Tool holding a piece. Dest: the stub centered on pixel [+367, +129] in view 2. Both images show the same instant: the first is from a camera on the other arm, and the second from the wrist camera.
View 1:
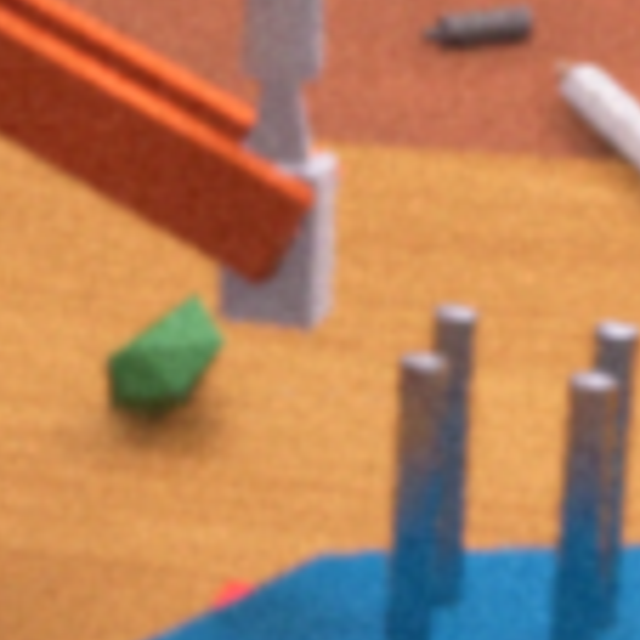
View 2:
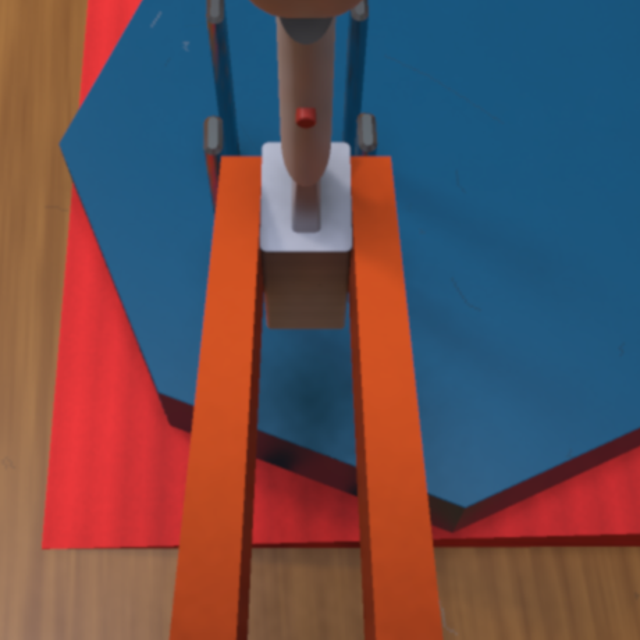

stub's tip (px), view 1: [422, 356]
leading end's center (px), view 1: [274, 315]
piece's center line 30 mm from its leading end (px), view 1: [281, 64]
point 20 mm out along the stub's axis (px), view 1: [430, 183]
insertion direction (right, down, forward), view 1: [0.00, 0.94, 0.35]
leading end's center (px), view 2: [306, 280]
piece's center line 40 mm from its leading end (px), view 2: [306, 58]
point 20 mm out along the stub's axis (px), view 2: [377, 21]
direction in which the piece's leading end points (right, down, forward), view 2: [0.00, 0.47, 0.88]
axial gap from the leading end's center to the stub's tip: 0.1 mm
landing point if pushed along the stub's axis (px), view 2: [306, 281]
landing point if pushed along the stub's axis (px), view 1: [274, 316]
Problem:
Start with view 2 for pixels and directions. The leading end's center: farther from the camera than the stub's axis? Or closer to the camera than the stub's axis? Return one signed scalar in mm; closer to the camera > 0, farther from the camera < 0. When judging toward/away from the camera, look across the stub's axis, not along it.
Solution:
20.0
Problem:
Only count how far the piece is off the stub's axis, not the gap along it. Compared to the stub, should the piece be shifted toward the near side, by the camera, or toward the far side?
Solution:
Toward the far side, 20.0 mm.
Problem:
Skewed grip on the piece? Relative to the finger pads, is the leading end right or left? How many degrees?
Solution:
0°
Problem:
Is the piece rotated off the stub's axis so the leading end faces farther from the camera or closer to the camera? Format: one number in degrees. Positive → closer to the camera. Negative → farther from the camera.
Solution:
0
